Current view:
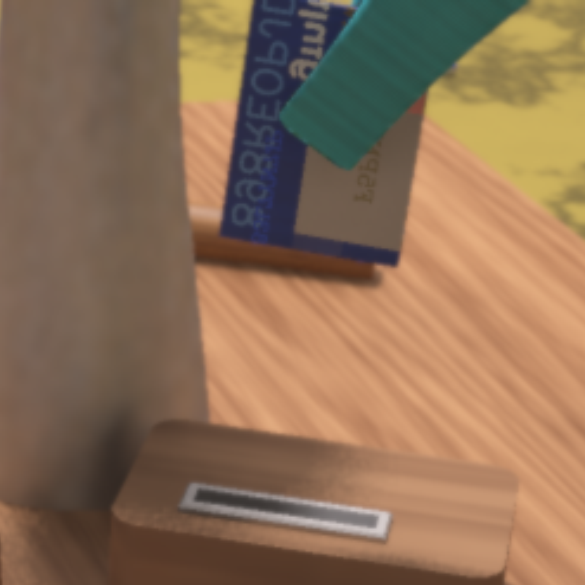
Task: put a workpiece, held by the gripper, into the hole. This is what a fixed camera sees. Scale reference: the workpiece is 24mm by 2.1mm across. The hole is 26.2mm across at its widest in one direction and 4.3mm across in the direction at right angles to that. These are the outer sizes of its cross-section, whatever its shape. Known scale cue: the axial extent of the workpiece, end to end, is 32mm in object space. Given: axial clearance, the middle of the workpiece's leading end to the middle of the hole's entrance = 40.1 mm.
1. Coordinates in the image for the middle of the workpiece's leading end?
(308, 251)
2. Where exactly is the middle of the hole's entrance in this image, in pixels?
(286, 508)
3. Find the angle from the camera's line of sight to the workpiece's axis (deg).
78.3
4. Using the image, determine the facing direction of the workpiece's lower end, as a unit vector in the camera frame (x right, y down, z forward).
[-0.14, 0.93, 0.33]
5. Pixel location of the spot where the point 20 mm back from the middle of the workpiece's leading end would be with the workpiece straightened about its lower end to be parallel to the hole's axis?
(323, 104)
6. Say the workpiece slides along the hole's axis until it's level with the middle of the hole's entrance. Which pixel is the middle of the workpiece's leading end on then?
(282, 520)
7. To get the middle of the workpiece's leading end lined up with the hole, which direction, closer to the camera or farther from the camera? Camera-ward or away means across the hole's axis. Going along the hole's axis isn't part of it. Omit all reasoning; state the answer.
farther
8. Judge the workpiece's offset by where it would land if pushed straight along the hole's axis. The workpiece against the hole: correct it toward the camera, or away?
away
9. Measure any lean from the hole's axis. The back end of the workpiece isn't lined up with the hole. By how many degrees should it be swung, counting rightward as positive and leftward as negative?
-3.2°
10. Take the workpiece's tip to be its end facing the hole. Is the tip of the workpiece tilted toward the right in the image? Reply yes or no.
no
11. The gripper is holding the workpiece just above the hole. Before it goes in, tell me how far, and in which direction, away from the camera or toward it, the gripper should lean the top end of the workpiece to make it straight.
9.3 degrees, toward the camera
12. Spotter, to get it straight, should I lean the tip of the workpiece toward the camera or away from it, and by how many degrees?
Away from the camera, 9.3°
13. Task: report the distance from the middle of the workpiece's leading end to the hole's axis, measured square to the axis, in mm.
3.8
